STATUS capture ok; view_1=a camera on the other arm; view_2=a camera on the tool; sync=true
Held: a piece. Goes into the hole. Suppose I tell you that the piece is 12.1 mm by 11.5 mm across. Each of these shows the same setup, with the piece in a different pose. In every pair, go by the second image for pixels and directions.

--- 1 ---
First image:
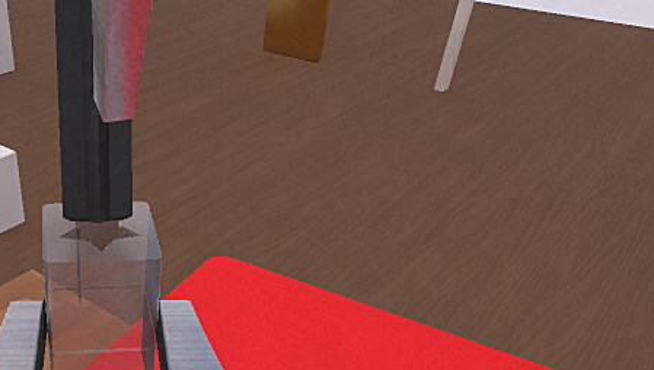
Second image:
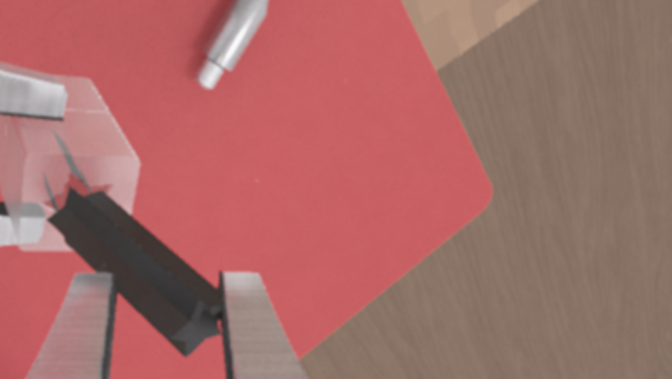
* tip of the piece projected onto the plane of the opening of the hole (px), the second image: (70, 202)

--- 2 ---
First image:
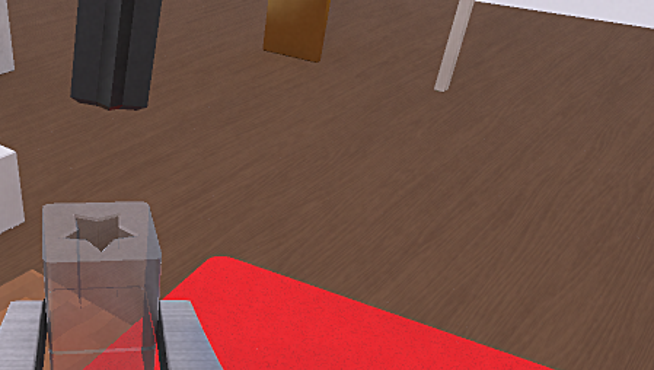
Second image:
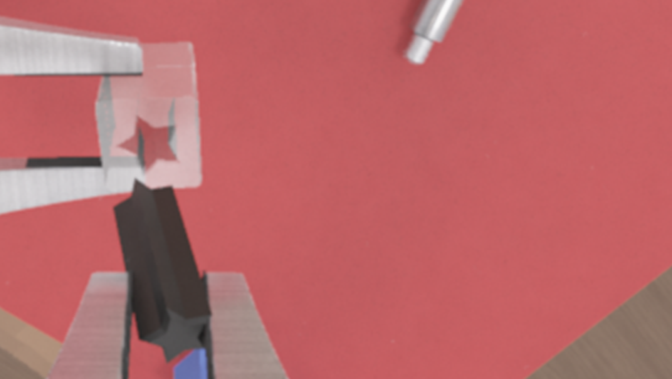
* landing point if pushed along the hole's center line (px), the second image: (147, 152)

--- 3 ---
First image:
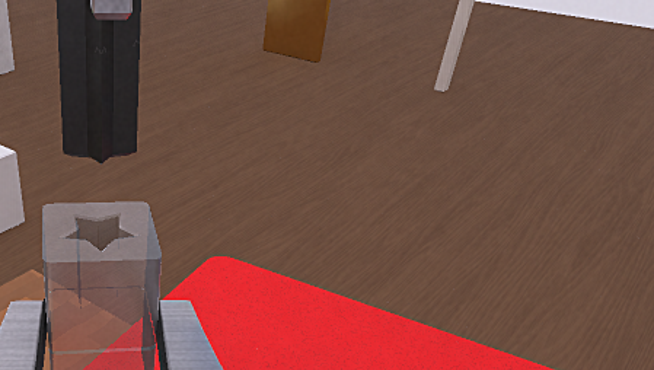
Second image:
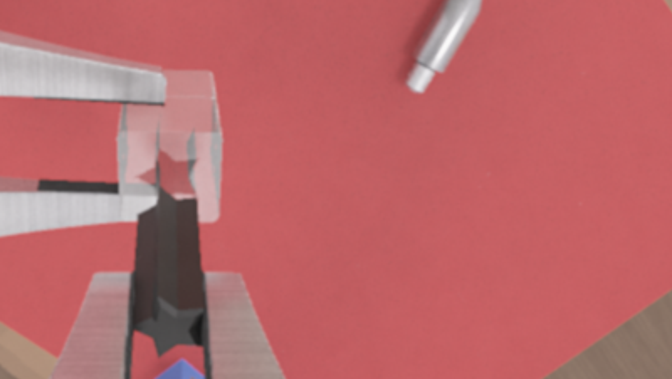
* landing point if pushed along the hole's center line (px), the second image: (170, 178)

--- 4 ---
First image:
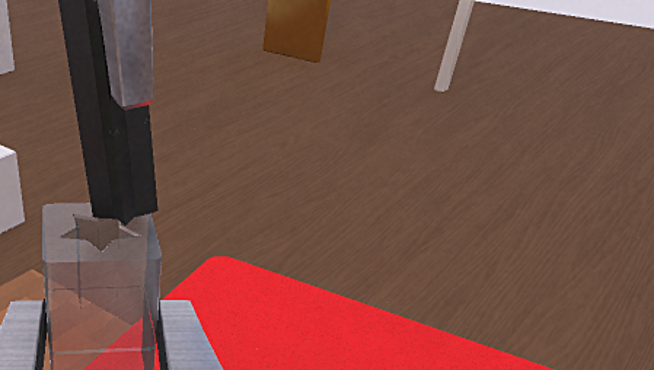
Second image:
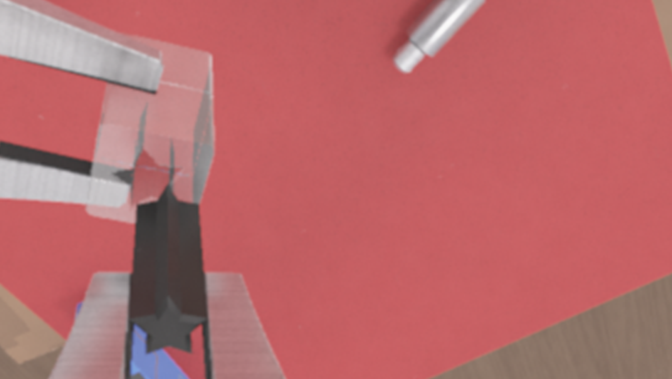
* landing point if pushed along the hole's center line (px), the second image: (168, 208)

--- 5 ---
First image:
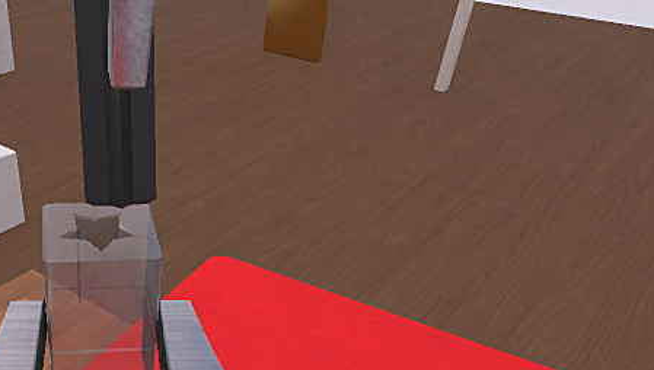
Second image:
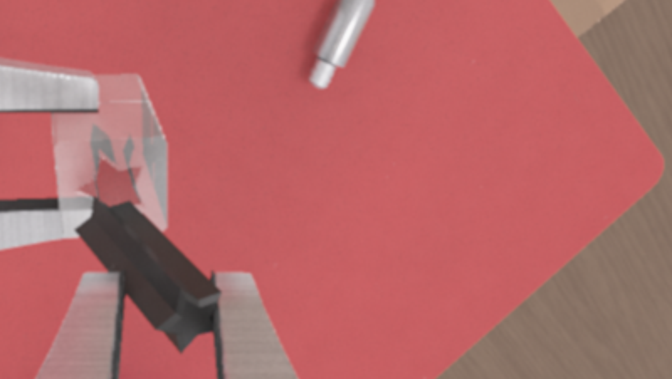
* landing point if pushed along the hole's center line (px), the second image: (100, 205)
